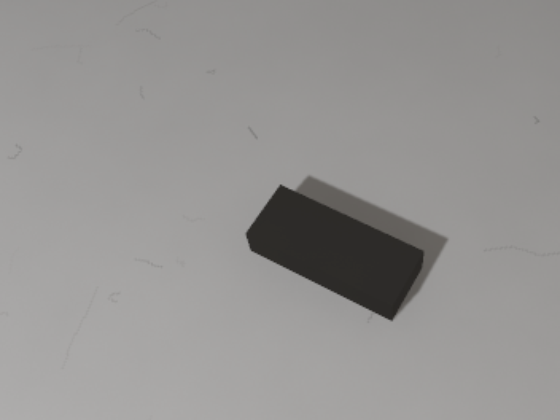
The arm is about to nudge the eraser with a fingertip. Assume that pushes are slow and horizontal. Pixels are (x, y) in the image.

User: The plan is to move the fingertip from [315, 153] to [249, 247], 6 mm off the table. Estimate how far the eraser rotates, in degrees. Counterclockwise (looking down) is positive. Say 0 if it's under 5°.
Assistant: 39

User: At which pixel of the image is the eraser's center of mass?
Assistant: [334, 250]

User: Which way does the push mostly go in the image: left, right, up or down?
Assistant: down
